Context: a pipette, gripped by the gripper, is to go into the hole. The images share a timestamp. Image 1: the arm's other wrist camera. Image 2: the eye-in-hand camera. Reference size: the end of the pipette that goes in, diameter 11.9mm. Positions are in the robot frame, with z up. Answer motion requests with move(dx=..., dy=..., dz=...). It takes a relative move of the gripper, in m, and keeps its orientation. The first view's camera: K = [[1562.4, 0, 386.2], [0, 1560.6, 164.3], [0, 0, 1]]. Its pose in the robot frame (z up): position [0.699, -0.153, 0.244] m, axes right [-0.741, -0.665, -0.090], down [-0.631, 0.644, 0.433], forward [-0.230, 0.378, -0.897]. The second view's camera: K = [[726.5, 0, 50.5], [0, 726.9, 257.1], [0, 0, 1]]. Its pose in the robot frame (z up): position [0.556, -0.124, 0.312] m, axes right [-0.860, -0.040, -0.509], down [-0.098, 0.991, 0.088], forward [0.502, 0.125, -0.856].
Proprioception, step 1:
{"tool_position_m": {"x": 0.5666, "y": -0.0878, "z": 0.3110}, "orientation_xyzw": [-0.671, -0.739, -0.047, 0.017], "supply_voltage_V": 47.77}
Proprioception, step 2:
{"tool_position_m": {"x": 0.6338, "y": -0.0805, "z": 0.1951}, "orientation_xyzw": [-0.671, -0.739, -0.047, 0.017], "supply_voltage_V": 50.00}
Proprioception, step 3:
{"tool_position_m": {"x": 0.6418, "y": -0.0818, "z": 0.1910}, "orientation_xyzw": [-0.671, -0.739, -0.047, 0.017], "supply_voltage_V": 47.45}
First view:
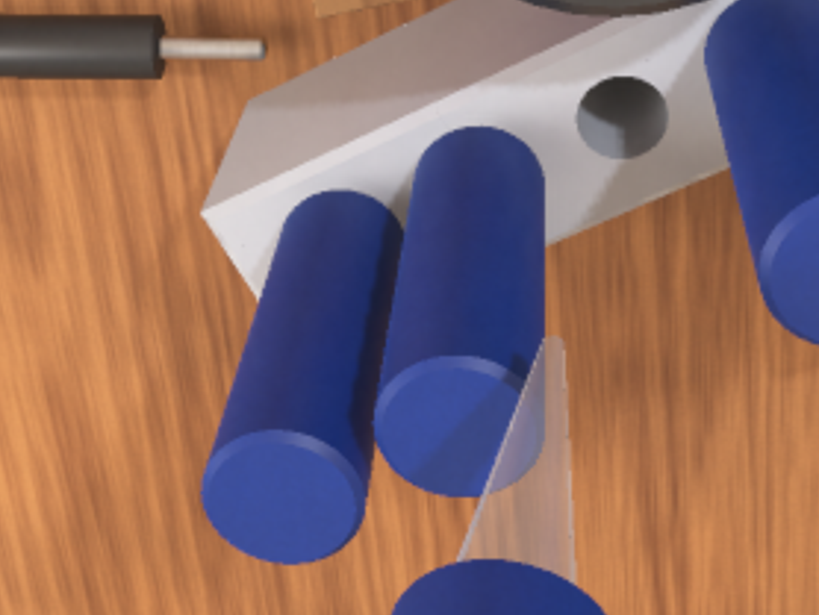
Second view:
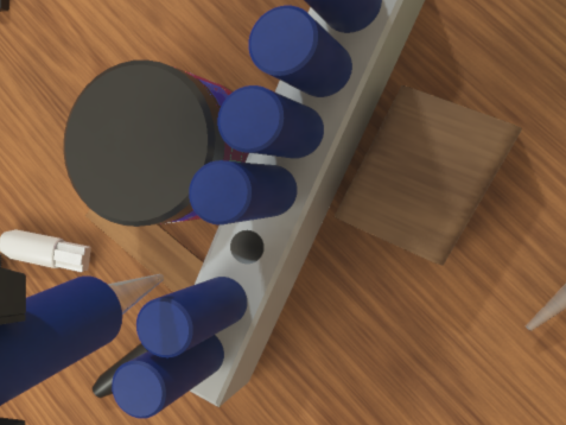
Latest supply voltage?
47.45 V

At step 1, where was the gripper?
{"x": 0.5666, "y": -0.0878, "z": 0.3110}
